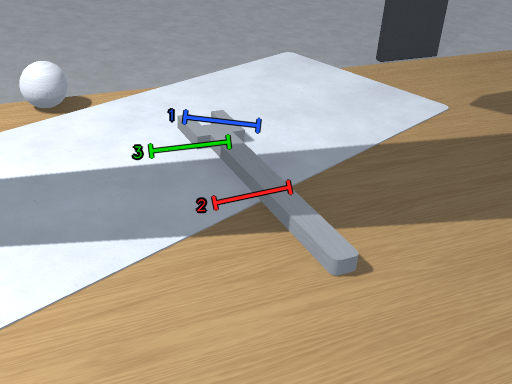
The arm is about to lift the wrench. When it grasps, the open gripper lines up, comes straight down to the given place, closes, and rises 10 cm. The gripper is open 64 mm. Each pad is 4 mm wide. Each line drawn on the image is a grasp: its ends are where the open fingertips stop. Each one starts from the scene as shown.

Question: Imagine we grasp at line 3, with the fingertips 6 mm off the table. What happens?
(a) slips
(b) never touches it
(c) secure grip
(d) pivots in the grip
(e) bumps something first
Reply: e

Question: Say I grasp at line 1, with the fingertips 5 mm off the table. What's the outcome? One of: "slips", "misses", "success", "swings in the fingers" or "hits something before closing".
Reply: swings in the fingers
